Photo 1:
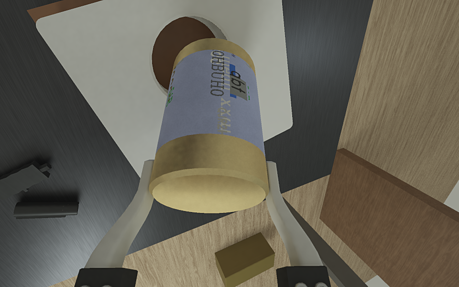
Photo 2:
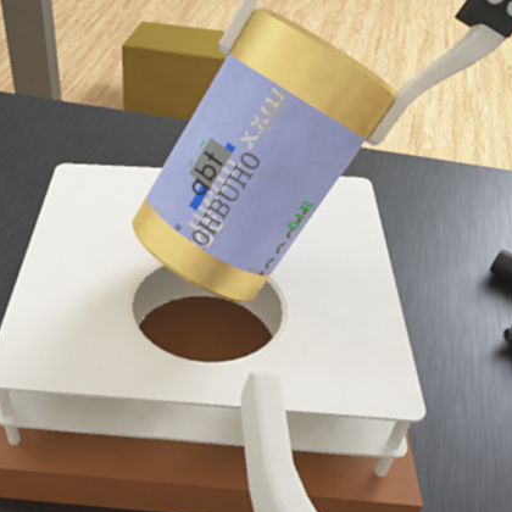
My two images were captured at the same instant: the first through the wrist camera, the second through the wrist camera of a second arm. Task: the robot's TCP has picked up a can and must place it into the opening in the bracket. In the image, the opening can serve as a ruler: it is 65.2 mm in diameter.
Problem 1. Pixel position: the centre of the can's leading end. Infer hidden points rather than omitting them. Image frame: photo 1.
[214, 74]

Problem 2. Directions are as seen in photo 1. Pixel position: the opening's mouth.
[195, 63]

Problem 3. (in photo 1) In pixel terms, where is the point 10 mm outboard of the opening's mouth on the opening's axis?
[199, 65]

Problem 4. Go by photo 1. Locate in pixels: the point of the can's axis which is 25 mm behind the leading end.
[213, 98]

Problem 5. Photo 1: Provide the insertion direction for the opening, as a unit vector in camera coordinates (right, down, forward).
[-0.42, -0.45, 0.79]

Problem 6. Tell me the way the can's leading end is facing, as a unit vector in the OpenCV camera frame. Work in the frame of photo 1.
[-0.01, -0.84, 0.54]

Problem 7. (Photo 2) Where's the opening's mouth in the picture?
[207, 304]

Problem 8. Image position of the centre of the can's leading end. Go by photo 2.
[191, 260]

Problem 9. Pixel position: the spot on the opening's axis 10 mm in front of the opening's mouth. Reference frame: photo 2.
[208, 287]

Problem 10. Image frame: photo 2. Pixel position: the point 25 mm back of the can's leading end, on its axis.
[223, 211]

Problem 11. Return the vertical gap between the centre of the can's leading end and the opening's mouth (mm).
17

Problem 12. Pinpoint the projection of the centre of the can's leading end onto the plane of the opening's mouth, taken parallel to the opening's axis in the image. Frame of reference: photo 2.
[190, 289]

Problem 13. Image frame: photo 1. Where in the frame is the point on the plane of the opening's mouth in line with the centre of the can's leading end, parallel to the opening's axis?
[207, 70]

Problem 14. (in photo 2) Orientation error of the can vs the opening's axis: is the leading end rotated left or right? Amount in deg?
28 degrees left

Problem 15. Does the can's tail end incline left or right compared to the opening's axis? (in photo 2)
right

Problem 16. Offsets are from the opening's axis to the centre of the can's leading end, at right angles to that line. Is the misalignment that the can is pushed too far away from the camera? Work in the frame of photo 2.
Yes

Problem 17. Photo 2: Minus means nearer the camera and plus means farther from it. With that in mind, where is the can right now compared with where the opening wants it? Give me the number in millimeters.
+9 mm

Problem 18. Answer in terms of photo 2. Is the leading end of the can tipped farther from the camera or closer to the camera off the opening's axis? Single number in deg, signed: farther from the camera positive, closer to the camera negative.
-23

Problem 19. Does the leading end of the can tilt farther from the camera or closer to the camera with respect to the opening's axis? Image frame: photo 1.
farther

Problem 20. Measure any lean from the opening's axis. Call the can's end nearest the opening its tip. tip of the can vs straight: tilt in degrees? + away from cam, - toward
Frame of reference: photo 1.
+5°
